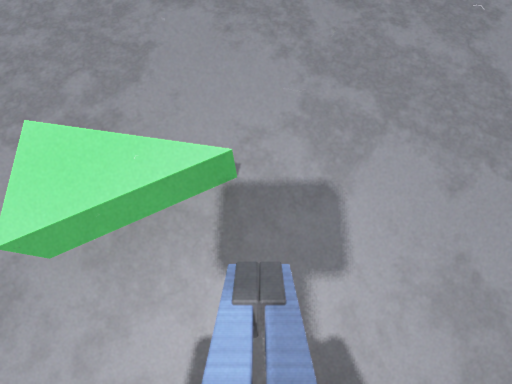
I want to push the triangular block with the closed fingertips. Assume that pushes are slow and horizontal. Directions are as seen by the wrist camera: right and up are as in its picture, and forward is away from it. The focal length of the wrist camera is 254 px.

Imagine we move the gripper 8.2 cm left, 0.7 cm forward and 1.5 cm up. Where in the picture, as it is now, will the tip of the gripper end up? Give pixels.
[35, 230]

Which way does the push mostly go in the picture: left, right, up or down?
left

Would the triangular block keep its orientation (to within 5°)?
No.

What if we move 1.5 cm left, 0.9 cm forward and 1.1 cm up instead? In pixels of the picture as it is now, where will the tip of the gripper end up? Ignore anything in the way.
[219, 240]

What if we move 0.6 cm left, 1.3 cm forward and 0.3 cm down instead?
[244, 275]
